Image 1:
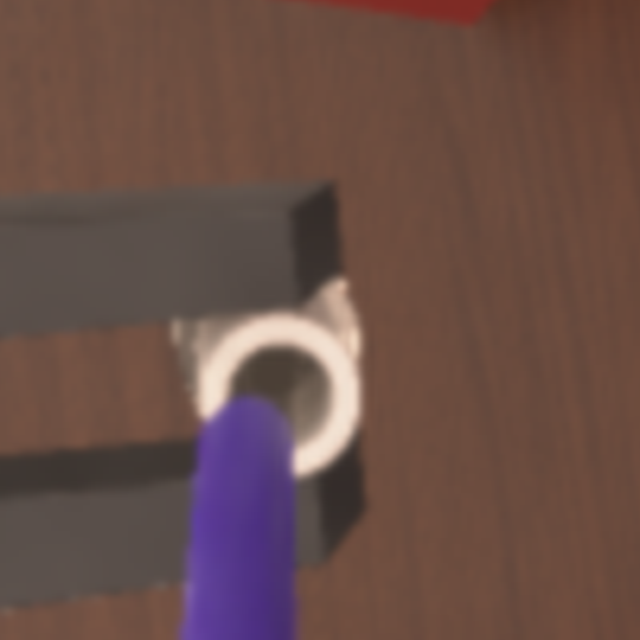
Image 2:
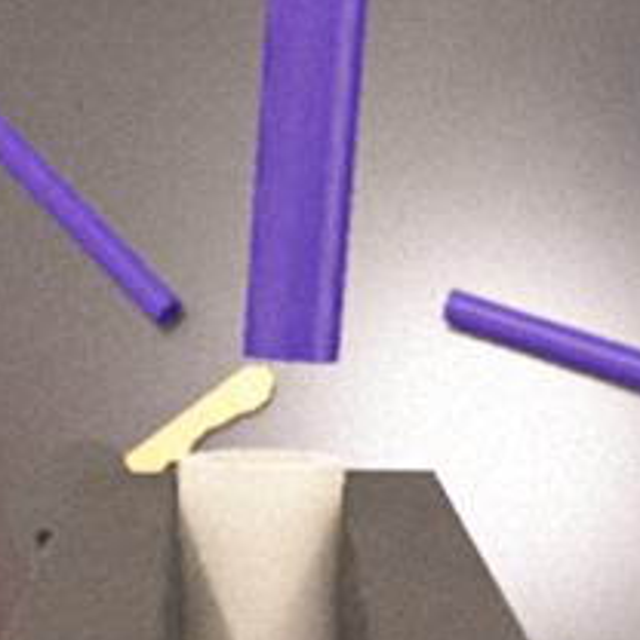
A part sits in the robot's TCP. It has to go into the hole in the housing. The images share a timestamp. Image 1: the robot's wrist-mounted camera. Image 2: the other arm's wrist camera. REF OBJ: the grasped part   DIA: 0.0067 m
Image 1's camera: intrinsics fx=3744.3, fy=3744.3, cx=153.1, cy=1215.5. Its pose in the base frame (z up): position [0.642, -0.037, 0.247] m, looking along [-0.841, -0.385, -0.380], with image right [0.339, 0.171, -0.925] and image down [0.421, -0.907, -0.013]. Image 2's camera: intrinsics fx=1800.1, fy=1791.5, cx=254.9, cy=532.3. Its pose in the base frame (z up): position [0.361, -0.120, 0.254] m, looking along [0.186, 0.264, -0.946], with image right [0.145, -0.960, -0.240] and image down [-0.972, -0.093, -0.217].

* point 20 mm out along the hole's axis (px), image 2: (262, 172)
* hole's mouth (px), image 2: (261, 459)
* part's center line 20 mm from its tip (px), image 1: (243, 511)
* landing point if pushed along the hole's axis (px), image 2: (290, 463)
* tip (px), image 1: (246, 444)
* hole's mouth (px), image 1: (280, 397)
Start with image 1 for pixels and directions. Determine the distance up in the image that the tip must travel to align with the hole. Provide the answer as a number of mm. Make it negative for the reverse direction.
2.3
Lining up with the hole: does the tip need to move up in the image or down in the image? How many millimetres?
up, 2.3 mm
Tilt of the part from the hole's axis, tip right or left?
right
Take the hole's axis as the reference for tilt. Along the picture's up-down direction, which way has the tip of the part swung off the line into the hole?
Upward
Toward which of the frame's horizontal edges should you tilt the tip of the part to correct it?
Toward the bottom edge
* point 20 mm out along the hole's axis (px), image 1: (290, 439)
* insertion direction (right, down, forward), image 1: [0.00, -0.35, 0.94]
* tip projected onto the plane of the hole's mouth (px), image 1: (243, 429)
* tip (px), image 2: (290, 358)
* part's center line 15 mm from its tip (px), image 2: (307, 135)
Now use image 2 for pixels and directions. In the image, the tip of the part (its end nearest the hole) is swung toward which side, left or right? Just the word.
left
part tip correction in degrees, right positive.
4
